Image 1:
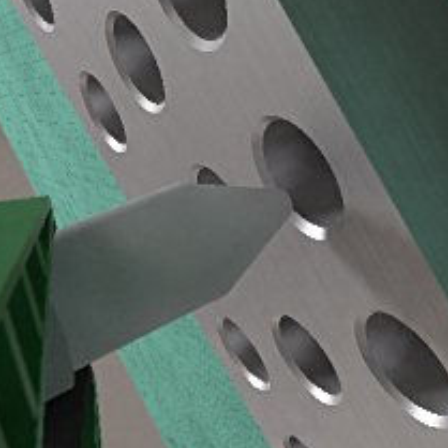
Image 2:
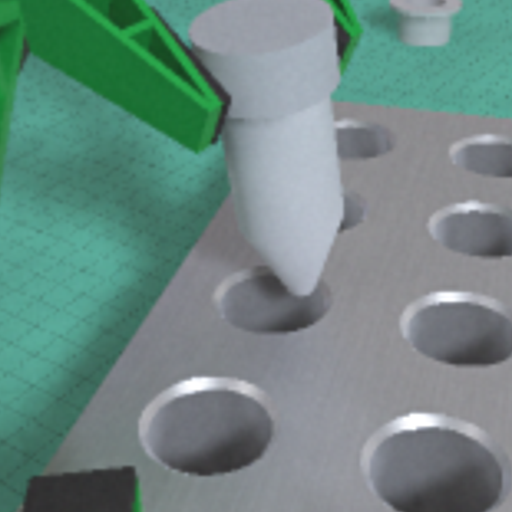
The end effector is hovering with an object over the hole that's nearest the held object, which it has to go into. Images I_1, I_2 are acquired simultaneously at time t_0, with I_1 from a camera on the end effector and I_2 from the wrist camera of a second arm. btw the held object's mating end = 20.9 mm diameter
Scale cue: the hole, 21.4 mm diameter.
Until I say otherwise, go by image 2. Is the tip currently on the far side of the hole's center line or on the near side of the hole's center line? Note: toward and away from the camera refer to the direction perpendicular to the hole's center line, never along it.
far side
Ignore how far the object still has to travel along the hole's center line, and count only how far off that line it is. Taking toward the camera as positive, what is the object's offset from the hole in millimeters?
-1.3 mm
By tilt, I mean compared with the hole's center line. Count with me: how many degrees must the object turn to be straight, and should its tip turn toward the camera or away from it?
5 degrees, toward the camera.
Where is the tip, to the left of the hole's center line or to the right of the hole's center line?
right
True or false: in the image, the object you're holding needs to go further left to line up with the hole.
True
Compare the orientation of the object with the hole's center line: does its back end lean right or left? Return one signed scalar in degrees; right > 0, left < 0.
-7
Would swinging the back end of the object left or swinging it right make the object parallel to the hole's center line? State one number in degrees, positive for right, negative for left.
7
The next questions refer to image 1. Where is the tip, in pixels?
[283, 202]
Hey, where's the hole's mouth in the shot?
[295, 178]
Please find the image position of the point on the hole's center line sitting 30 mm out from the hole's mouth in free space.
[151, 266]
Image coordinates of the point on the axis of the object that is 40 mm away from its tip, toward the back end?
[83, 291]
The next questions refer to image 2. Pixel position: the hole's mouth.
[272, 297]
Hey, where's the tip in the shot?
[302, 287]
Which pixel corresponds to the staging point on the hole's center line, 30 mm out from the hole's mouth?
[270, 167]
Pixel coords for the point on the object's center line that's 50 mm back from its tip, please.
[268, 72]
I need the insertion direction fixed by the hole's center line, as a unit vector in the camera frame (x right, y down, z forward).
[0.01, 0.89, 0.46]
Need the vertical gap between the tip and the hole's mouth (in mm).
1.5 mm
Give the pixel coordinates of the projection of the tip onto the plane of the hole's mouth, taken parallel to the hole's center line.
[301, 293]
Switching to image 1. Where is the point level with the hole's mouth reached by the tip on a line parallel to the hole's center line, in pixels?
[289, 198]
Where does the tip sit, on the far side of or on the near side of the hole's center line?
far side
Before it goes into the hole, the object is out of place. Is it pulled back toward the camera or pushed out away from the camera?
Pushed out
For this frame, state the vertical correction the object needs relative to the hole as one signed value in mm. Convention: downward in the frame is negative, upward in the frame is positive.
+2.5 mm
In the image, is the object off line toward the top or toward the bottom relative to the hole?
Toward the bottom
